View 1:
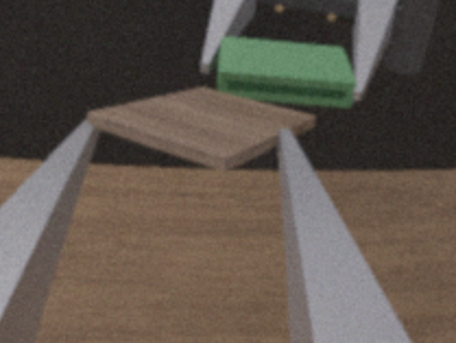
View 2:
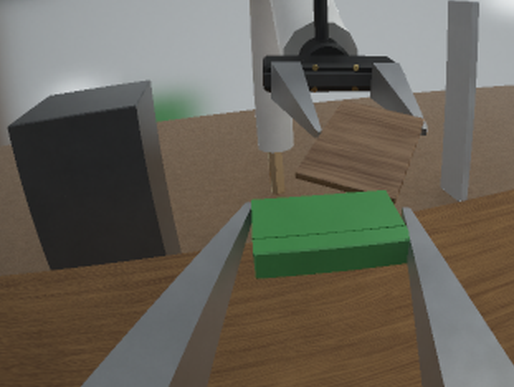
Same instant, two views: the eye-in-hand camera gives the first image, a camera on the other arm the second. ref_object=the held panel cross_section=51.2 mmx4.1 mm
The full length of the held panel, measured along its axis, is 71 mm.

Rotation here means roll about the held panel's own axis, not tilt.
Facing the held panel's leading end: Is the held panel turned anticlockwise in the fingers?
yes
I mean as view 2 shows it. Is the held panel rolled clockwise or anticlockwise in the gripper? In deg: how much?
5° anticlockwise
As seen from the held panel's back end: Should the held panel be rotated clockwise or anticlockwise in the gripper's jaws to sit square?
anticlockwise
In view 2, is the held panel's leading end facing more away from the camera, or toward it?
toward
